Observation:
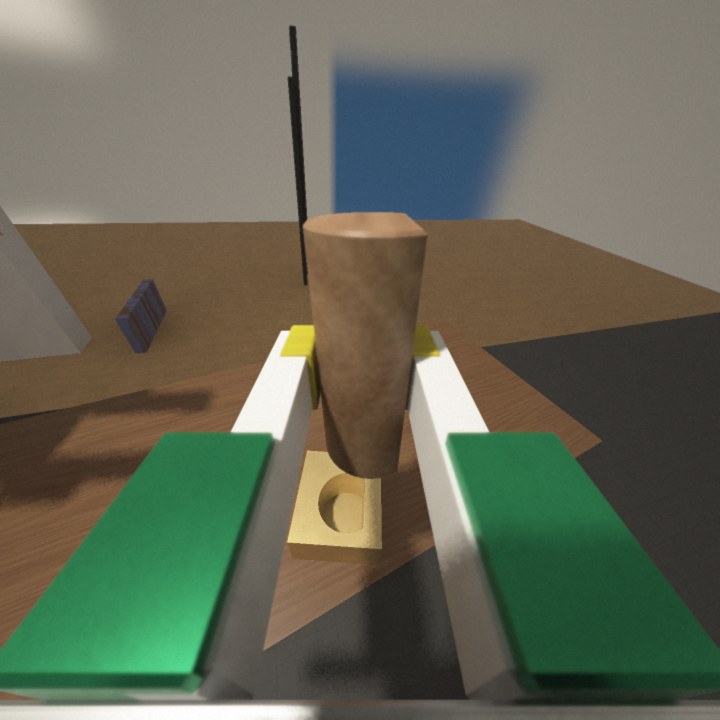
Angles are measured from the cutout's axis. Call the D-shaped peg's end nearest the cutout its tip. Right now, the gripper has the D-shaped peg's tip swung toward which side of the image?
Right
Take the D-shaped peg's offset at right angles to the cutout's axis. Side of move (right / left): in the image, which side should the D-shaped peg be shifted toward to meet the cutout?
Left
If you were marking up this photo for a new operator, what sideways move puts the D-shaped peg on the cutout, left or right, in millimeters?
Left, 8.3 mm
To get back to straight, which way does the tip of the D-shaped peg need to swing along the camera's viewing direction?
Away from the camera
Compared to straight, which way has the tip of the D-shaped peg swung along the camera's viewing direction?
Toward the camera
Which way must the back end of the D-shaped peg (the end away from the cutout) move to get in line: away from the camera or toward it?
Toward it
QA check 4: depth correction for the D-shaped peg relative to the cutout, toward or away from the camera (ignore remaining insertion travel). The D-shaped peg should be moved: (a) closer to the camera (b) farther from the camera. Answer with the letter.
b
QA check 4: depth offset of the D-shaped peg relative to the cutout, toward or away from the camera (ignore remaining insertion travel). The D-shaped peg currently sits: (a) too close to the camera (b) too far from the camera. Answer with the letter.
a
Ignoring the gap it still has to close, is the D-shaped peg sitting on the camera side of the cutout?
Yes
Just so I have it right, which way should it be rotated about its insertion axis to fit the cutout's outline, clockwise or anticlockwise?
Clockwise
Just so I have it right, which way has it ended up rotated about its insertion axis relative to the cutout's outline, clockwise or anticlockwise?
Anticlockwise
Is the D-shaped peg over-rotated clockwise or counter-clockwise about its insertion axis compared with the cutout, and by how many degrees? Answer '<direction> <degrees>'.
counter-clockwise 2
